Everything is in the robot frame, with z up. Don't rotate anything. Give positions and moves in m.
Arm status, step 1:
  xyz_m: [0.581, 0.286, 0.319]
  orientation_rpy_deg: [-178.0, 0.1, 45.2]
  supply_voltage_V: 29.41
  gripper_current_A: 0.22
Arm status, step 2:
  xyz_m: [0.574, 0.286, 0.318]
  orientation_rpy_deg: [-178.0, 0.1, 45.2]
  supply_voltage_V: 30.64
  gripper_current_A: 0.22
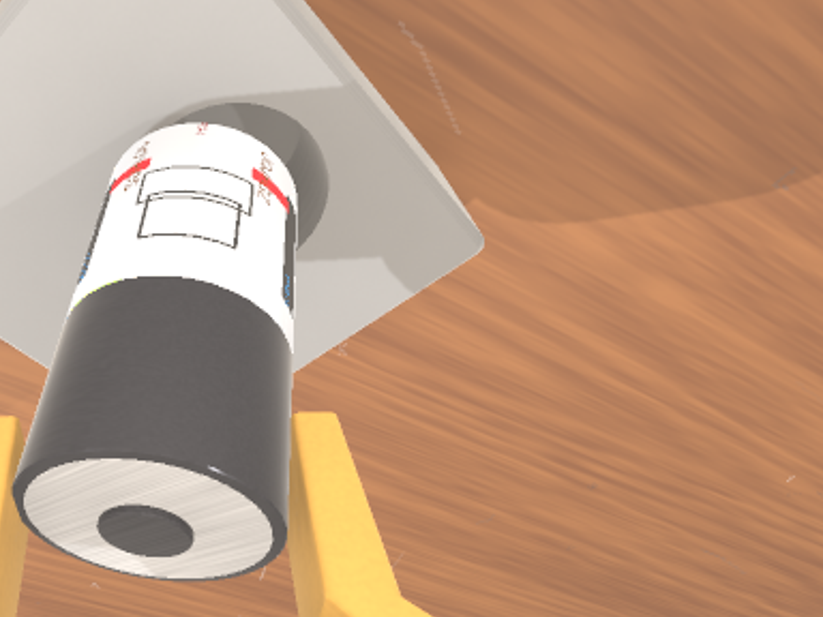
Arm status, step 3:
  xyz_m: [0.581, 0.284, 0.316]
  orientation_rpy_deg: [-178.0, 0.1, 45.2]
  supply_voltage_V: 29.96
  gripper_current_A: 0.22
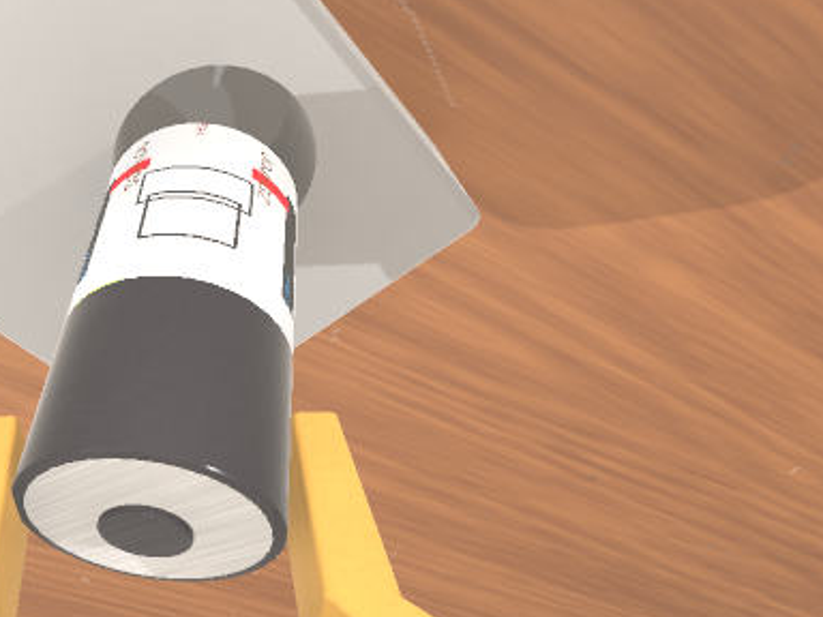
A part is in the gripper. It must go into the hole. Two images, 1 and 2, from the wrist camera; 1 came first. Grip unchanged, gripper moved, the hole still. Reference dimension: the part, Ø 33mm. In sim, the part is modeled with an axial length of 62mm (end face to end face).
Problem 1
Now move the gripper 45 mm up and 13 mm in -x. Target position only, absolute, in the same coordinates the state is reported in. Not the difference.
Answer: [0.568, 0.284, 0.361]

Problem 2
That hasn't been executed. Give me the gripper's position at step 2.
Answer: [0.574, 0.286, 0.318]

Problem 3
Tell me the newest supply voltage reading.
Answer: 29.96 V
